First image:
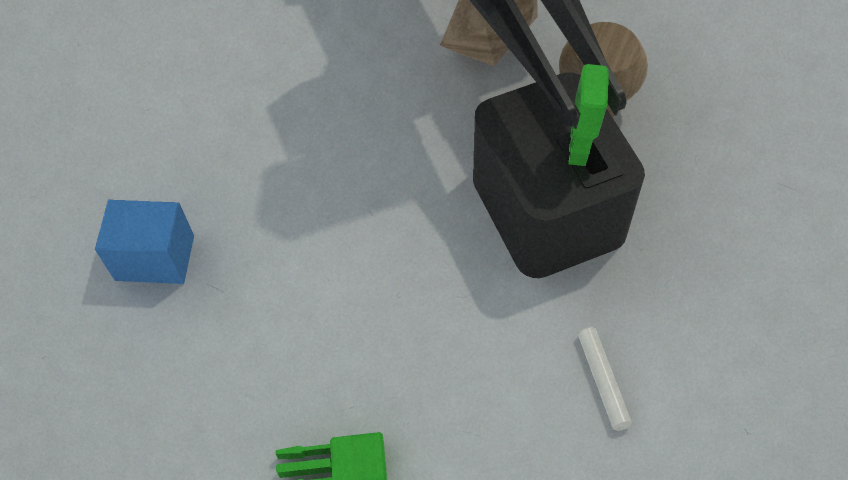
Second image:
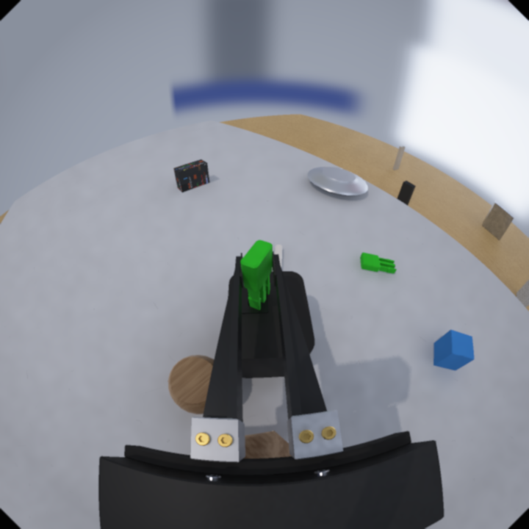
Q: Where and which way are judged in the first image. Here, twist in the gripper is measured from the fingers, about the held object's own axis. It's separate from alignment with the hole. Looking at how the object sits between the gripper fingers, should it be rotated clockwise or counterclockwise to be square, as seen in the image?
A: Counterclockwise
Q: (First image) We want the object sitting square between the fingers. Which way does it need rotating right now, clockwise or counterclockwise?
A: It needs rotating counterclockwise, by 29.2°.
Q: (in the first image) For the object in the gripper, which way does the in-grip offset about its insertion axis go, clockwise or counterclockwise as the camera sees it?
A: clockwise
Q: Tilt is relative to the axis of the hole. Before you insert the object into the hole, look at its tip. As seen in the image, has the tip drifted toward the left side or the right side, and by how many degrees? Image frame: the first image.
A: The left side, 2.7 degrees
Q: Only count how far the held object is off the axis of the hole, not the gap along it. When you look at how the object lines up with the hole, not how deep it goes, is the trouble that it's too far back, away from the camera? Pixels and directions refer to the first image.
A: Yes
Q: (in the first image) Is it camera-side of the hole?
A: No.
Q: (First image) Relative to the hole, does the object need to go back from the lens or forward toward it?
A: Forward toward the lens, 1.1 mm.
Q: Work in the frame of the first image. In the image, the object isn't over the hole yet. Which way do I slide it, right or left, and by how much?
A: Right, 5.6 mm
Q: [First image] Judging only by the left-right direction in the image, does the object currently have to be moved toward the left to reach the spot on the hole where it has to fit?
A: No
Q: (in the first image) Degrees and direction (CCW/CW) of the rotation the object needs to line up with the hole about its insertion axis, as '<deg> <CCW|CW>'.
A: 29.2 CCW
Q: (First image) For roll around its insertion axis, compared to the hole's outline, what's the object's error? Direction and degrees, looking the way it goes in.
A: Clockwise 29.2°
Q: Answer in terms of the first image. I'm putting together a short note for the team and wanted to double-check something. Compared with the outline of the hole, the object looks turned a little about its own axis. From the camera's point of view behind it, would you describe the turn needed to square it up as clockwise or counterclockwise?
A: Counterclockwise
